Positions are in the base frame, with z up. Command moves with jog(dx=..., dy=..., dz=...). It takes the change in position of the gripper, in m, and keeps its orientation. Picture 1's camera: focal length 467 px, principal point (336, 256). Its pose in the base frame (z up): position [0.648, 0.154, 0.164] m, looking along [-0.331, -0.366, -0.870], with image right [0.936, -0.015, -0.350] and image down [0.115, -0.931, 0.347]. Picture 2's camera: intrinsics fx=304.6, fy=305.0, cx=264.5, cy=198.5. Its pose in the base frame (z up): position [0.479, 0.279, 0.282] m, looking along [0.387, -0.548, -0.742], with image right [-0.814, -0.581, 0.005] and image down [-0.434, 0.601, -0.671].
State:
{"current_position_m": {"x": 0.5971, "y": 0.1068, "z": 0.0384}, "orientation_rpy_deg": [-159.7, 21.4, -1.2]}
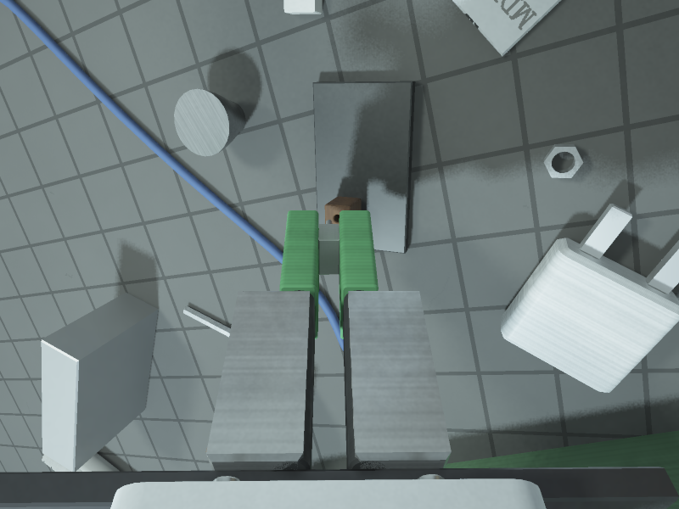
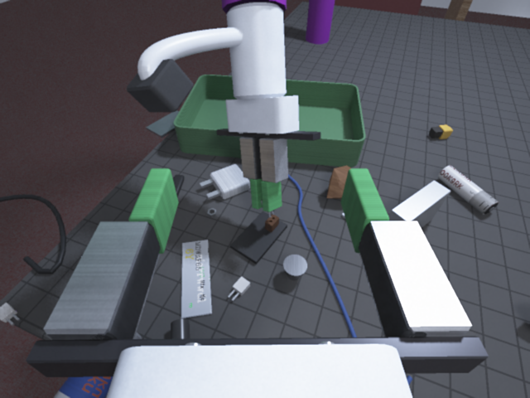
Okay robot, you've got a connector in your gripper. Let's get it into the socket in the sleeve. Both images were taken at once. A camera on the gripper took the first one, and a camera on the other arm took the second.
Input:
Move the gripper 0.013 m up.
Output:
jog(dx=0.0000, dy=0.0000, dz=0.0130)
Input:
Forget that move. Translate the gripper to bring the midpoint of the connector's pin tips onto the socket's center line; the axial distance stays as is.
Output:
jog(dx=-0.0001, dy=-0.0012, dz=0.0000)
